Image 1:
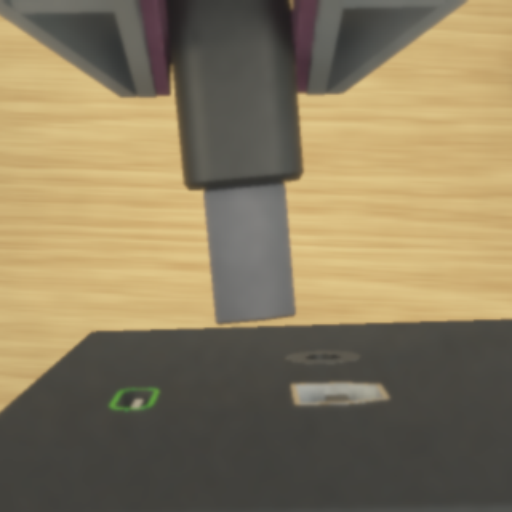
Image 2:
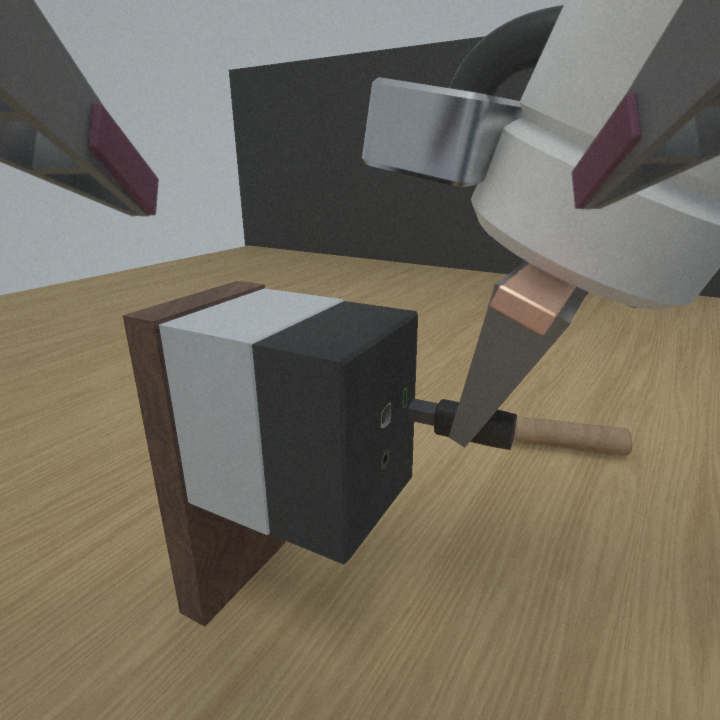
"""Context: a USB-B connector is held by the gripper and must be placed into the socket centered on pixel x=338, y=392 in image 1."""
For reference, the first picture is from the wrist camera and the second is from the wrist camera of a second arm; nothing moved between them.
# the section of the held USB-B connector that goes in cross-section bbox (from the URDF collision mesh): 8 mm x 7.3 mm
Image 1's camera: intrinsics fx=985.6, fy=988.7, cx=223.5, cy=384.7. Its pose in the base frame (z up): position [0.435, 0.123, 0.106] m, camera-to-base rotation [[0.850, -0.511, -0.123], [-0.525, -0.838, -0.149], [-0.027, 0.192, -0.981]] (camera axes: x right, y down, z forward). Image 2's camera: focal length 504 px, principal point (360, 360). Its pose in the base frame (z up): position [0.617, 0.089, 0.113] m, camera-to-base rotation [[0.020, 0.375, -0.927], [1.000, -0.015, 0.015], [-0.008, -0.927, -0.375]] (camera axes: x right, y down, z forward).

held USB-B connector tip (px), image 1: (255, 316)
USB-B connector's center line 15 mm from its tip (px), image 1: (241, 151)
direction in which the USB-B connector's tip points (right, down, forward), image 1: [0.09, 0.98, 0.18]
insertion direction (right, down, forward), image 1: [0.03, 0.98, 0.19]
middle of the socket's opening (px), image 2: (385, 416)
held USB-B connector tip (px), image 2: (410, 410)
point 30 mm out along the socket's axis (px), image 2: (455, 433)
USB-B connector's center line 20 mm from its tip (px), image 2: (457, 420)
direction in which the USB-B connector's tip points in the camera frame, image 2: [-0.91, -0.16, 0.39]
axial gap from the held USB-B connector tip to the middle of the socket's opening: 7.7 mm
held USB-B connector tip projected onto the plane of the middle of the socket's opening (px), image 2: (393, 406)
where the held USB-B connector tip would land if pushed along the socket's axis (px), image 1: (257, 397)

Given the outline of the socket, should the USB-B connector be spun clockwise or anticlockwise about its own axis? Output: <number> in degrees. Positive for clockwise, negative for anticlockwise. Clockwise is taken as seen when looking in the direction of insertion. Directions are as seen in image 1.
1

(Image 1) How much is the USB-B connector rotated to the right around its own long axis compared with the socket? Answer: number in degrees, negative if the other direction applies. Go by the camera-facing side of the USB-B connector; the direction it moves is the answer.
1

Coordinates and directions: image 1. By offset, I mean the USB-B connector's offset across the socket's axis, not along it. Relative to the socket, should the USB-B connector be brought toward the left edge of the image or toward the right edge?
It should be brought toward the right edge.

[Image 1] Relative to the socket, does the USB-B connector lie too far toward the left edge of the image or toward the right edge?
It lies too far toward the left edge.

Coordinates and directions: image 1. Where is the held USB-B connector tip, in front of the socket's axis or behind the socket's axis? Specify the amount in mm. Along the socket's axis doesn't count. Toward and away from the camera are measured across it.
in front, 1.4 mm

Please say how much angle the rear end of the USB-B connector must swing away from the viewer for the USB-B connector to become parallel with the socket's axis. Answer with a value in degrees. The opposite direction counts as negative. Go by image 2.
-3

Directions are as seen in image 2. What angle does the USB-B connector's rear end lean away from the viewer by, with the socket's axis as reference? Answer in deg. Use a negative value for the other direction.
3
